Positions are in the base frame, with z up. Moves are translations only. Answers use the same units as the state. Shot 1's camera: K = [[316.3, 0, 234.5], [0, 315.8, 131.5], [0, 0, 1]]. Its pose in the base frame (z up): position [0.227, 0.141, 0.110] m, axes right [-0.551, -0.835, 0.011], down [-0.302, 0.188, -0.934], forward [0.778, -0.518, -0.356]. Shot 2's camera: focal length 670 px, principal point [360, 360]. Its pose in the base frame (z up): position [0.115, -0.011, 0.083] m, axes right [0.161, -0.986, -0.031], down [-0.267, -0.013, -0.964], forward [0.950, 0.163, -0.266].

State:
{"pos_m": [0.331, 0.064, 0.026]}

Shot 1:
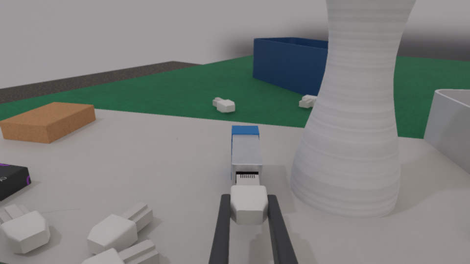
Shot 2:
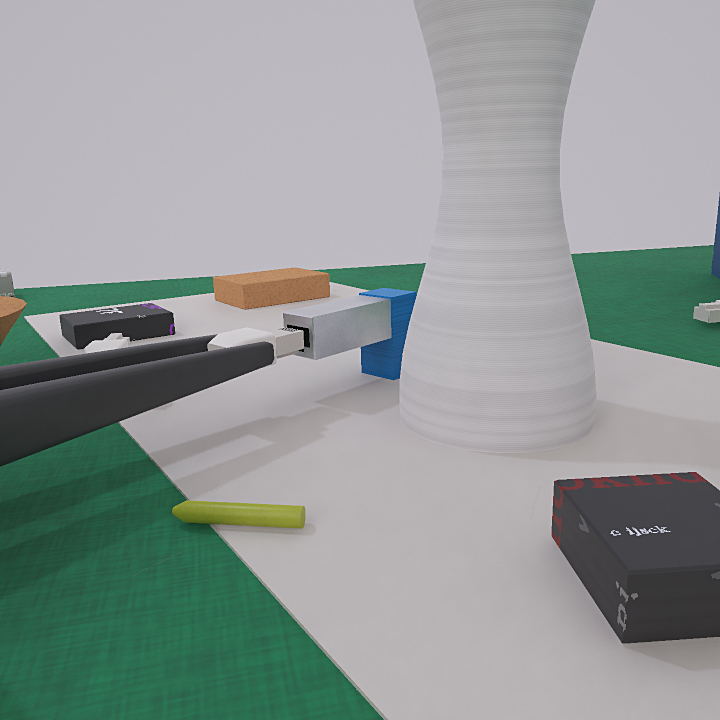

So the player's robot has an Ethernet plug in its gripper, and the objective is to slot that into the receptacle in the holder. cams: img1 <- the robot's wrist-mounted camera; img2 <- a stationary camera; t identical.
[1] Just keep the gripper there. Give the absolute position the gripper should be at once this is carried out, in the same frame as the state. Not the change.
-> [0.331, 0.064, 0.026]

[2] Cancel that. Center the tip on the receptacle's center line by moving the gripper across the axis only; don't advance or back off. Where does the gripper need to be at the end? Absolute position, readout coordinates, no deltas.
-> [0.331, 0.064, 0.026]
